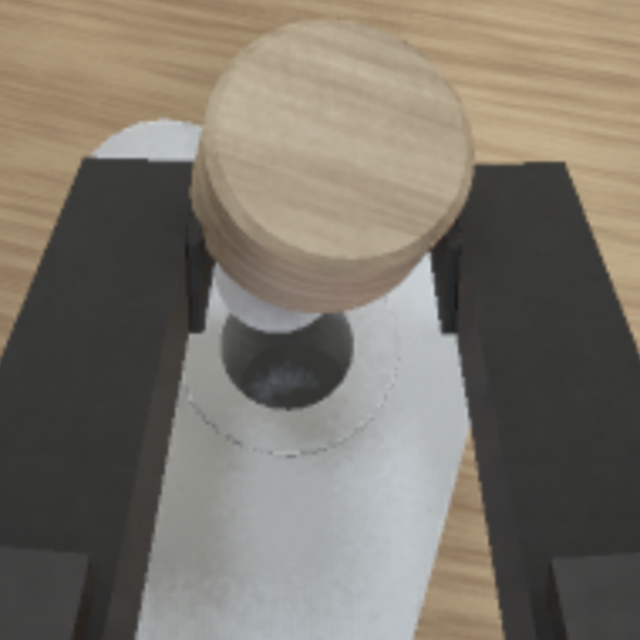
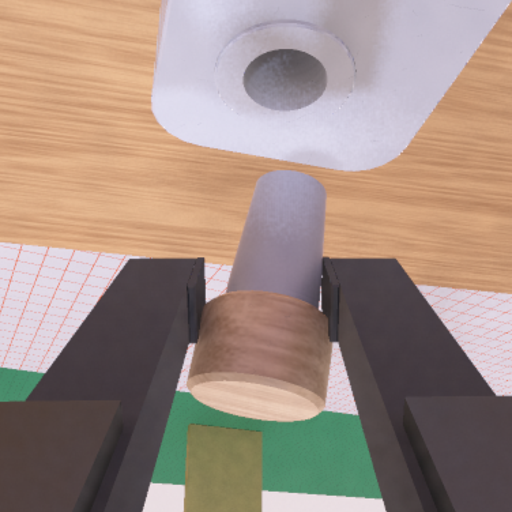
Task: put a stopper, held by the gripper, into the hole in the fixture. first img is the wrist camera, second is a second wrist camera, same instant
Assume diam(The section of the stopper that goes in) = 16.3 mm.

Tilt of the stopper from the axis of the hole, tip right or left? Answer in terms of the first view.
left

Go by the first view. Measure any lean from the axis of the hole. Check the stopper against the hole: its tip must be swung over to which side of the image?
Right

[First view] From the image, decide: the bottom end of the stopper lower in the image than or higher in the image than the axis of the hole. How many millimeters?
higher, 3 mm

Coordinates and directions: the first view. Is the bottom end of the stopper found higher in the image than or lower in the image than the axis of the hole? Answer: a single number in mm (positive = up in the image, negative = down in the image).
3

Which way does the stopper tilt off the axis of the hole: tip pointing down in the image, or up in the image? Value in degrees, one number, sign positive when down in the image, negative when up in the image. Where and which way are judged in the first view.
1
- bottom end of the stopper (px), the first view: (275, 273)
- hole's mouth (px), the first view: (286, 345)
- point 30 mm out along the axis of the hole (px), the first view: (280, 290)
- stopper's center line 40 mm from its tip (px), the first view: (340, 142)
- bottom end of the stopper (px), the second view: (291, 191)
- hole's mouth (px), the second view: (285, 81)
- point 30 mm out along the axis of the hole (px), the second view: (288, 204)
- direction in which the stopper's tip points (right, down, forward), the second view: [0.14, -0.89, 0.44]
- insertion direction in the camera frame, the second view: [-0.02, -0.89, 0.46]
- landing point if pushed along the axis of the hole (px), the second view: (288, 93)
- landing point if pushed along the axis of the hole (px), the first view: (281, 321)

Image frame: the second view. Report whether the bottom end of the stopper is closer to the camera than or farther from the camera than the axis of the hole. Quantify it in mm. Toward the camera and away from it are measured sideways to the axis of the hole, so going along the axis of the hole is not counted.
farther, 3 mm
